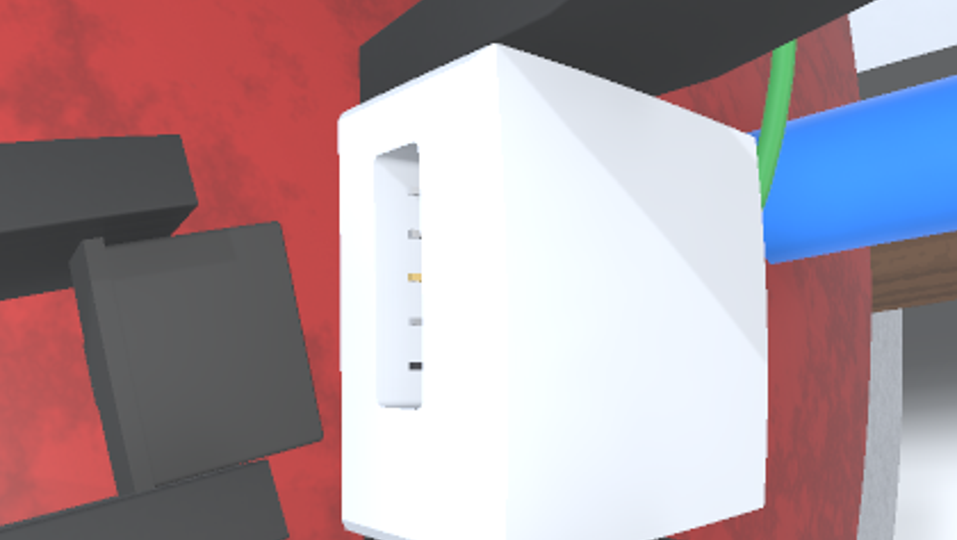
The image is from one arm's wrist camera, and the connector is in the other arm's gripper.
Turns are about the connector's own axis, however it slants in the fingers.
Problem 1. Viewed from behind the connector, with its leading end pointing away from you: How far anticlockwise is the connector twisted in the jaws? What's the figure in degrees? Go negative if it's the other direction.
-9
